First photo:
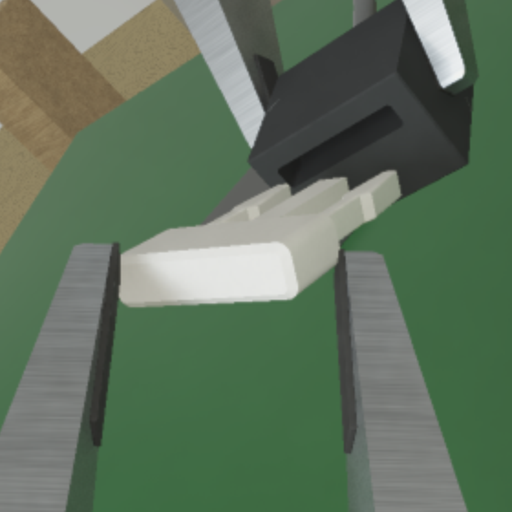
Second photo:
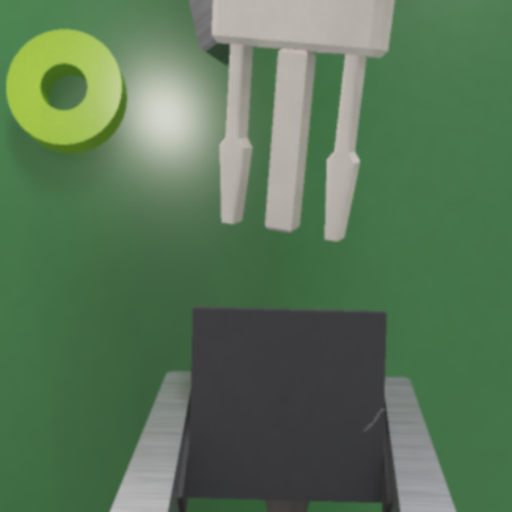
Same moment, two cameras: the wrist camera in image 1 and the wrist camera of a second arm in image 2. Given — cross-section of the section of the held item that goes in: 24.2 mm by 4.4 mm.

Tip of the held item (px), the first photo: (336, 191)
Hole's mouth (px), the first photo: (338, 148)
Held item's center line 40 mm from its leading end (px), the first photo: (207, 271)
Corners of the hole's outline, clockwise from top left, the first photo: (275, 170), (388, 103), (405, 124), (292, 189)
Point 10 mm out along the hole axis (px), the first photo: (330, 180)
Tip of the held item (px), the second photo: (282, 229)
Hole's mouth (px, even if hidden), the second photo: (291, 312)
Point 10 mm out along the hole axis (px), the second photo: (293, 256)
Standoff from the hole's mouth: 1.46 cm
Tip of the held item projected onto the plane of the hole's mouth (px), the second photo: (280, 312)
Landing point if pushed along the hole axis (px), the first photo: (348, 142)
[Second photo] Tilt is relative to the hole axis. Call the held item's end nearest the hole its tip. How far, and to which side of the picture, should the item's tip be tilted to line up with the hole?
4° to the right
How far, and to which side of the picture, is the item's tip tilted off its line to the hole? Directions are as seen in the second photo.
4° to the left
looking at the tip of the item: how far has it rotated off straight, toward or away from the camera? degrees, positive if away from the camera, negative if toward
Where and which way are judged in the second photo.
+24°
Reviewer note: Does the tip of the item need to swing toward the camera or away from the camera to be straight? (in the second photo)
The tip needs to swing 24° toward the camera.
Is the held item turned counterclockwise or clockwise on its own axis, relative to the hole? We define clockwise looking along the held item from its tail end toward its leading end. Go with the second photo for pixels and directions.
Clockwise
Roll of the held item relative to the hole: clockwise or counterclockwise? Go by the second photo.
Clockwise
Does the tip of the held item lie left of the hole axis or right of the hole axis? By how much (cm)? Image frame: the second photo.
Left, 0.21 cm
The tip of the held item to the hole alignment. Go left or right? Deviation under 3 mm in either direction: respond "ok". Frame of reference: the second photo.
ok
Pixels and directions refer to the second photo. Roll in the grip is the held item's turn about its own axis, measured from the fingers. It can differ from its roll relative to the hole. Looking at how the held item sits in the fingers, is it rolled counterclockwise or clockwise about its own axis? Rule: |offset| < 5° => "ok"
Counterclockwise
